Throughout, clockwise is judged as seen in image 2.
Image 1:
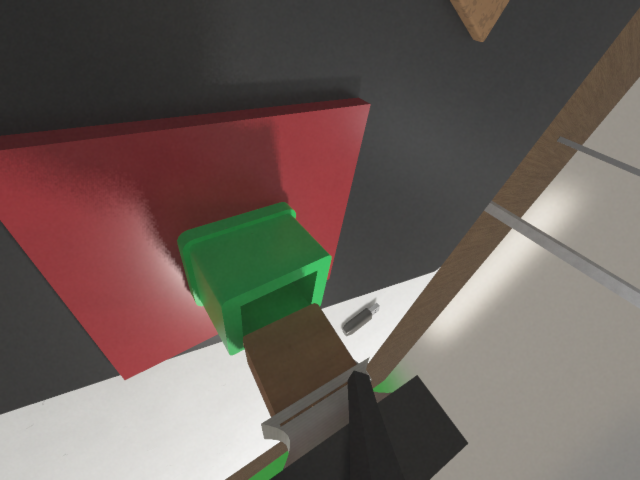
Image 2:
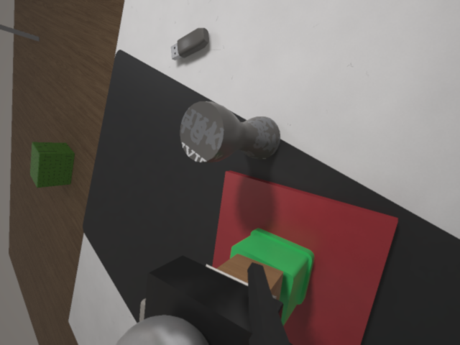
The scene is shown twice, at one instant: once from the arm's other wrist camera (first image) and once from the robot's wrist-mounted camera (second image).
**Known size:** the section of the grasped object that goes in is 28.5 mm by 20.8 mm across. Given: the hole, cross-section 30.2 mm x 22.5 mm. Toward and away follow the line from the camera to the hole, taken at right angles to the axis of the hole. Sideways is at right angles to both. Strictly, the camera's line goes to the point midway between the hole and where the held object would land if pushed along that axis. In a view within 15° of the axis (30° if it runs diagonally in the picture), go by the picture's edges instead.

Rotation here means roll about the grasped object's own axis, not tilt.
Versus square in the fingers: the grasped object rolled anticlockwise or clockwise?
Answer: Anticlockwise

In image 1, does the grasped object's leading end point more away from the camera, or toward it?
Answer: Away
